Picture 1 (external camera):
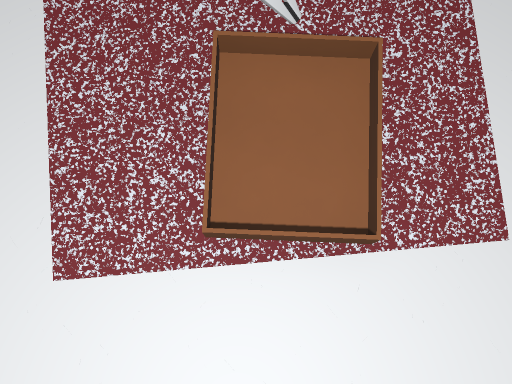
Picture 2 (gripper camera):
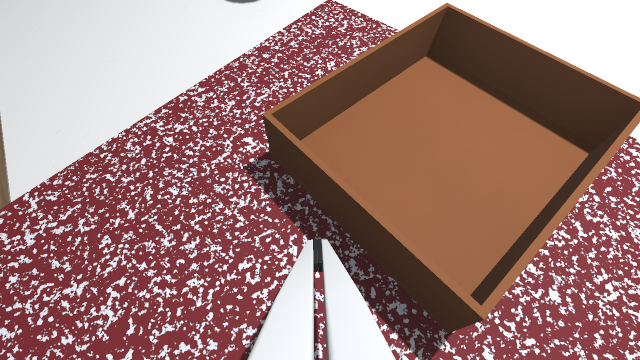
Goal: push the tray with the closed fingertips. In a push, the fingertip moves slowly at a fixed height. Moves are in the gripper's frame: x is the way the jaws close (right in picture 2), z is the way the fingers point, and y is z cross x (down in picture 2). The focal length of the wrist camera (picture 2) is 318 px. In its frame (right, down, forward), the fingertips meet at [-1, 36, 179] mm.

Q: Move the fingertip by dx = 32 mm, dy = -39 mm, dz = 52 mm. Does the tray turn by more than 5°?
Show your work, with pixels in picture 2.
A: The push goes from [317, 243] to [363, 149].
In picture 2, it goes mostly up.
The center of mass is at [443, 141]. Projected to the push's height, it's at [446, 134].
The push's line passes left of the center of mass.
Pushing up, left of the center of mass, turns it clockwise.
Answer: Yes.
